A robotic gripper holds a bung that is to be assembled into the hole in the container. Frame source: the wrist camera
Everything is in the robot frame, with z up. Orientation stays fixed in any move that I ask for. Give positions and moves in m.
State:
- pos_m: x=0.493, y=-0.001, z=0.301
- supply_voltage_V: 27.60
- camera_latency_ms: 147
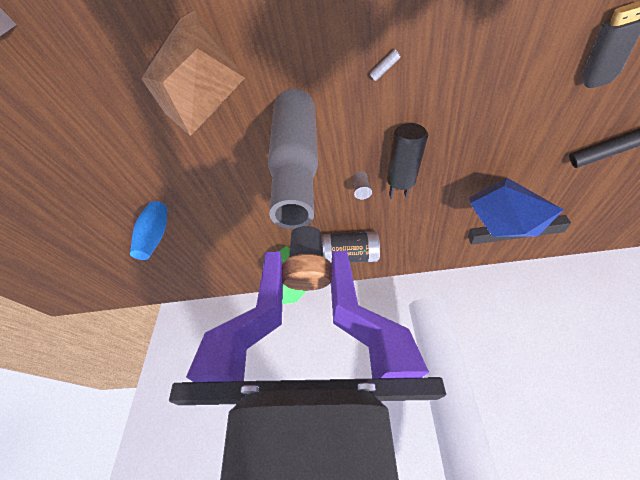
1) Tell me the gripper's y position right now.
-0.001
